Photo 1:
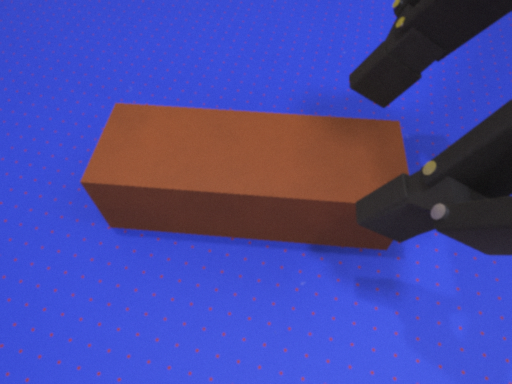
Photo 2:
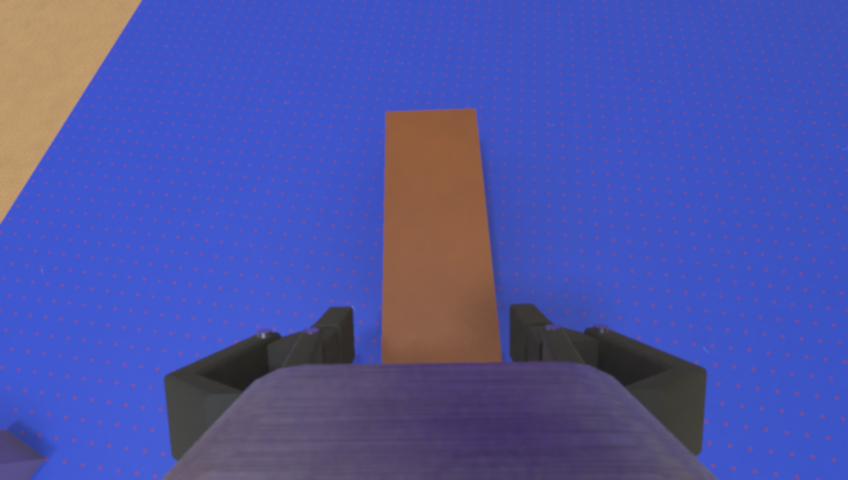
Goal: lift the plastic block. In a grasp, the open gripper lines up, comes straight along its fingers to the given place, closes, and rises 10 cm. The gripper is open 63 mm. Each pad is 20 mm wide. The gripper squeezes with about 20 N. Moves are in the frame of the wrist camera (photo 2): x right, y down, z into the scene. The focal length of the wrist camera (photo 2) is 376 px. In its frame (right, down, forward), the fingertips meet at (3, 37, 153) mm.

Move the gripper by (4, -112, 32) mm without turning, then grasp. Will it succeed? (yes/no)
no

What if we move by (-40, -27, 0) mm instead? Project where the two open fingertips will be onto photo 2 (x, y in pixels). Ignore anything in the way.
(256, 266) and (410, 263)

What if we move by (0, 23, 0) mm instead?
(354, 388) and (509, 386)

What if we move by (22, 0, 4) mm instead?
(408, 330) and (559, 328)

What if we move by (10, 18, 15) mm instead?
(383, 365) and (524, 363)

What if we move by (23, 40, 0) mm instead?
(410, 431) and (565, 429)

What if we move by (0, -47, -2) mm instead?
(353, 217) and (510, 214)

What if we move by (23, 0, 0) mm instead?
(411, 333) and (566, 330)
